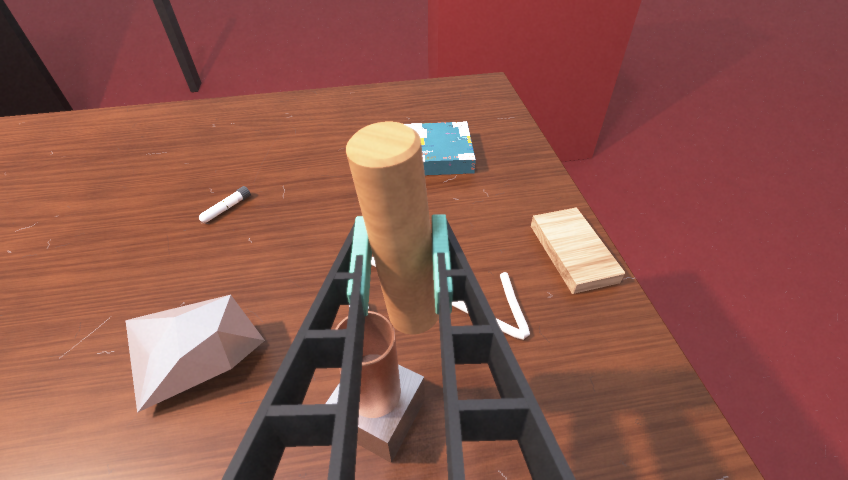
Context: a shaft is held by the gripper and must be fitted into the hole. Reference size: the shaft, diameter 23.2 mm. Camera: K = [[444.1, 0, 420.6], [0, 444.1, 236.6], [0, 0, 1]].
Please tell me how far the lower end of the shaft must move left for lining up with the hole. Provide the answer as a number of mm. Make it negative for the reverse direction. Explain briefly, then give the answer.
Leading end at (414, 314), hole at (363, 336)
Gap along the axis ≈ 2.1 mm
Pushed straight in, it lands at (414, 316)
Its miss has a component of 53.2 px right
Scale that way ≈ 2.22 px/mm
Offset = 53.2 / 2.22 = 24.0 mm
=> 24.0

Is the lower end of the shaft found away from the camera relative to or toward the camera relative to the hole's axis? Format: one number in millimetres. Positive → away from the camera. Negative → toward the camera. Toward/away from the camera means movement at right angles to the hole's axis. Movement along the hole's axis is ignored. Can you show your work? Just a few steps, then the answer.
Leading end at (414, 314), hole at (363, 336)
Gap along the axis ≈ 2.1 mm
Pushed straight in, it lands at (414, 316)
Its miss has a component of 12.5 px away from the camera
Scale that way ≈ 1.88 px/mm
Offset = 12.5 / 1.88 = 6.6 mm
=> 6.6

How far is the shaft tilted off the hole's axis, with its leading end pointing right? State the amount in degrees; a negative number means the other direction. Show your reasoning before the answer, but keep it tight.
Leading end at (414, 314)
50 mm back along its center line: (400, 239)
If it were straight, that would be at (411, 238)
The difference has a component of 10.4 px left
At about 2.65 px/mm, that's 10.4 / 2.65 = 3.9 mm
Its tail end leans asin(3.9 / 50) = 4° that way, so its leading end points right
=> 4
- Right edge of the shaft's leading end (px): (435, 310)
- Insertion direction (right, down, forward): [0.02, 0.70, 0.72]
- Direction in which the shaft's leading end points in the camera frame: [0.09, 0.69, 0.72]
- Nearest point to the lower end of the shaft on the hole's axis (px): (363, 334)
